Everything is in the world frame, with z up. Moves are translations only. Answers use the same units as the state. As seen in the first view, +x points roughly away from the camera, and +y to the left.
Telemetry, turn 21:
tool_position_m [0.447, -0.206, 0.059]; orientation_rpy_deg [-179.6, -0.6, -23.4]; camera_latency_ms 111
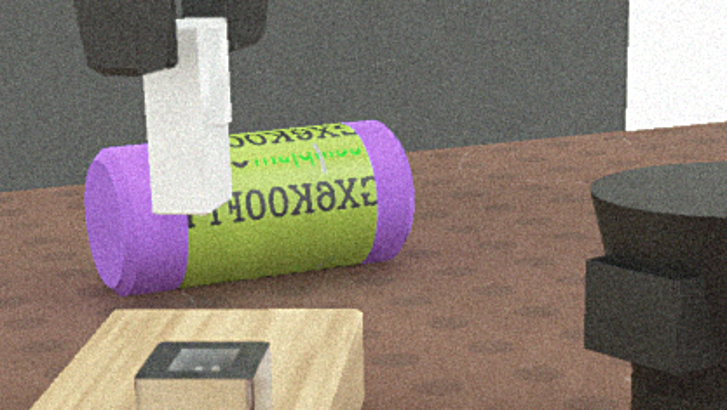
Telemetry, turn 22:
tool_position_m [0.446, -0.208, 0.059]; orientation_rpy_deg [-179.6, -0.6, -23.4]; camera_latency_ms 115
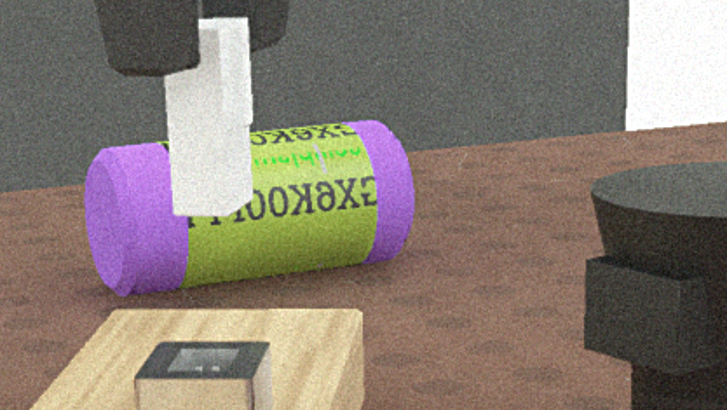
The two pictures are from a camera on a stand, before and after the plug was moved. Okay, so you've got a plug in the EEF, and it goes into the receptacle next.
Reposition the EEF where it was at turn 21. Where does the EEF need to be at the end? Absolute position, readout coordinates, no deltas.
[0.447, -0.206, 0.059]
